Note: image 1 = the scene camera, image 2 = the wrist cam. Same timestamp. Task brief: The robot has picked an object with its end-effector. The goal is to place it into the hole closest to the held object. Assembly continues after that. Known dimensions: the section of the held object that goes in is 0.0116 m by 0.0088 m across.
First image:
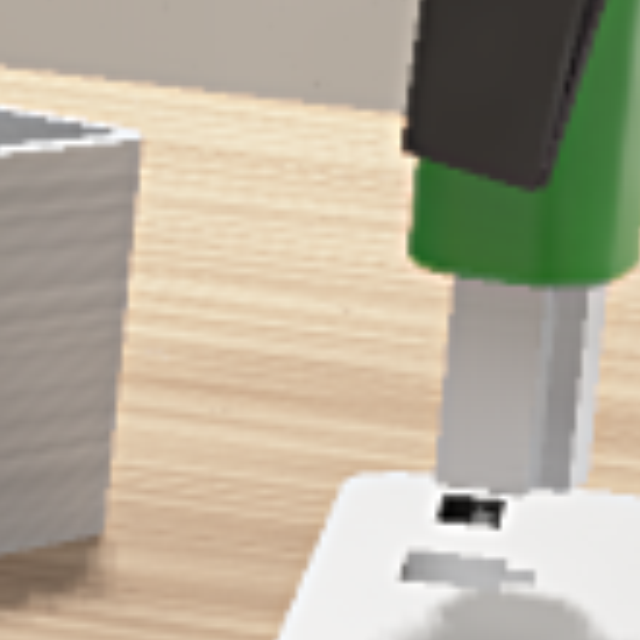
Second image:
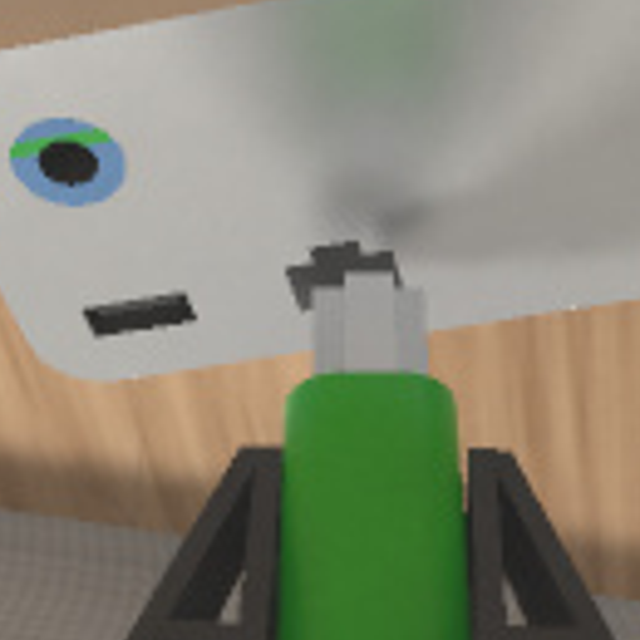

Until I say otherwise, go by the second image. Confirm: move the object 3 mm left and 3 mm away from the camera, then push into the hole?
Not yet. Turn the object 14° counterclockwise, as seen from its tail end. Then make that move, and slide it straight in.
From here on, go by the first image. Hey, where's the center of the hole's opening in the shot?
(453, 569)
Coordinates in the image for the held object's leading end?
(502, 479)
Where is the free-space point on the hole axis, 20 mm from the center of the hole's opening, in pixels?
(485, 291)
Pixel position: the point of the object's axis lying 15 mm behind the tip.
(523, 267)
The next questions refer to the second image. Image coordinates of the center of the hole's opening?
(345, 281)
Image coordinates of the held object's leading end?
(368, 307)
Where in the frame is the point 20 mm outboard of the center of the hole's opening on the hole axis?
(342, 419)
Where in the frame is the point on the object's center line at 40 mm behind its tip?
(374, 632)
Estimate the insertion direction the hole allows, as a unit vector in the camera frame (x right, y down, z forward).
[-0.01, -0.69, 0.73]
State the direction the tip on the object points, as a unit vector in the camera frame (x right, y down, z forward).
[-0.02, -0.70, 0.72]
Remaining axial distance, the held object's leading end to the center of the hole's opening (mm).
7 mm
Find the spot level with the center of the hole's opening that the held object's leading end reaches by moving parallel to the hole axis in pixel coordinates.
(369, 259)
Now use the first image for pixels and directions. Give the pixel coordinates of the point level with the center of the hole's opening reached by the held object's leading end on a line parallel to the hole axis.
(490, 583)
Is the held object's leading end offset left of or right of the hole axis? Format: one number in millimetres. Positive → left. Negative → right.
-3
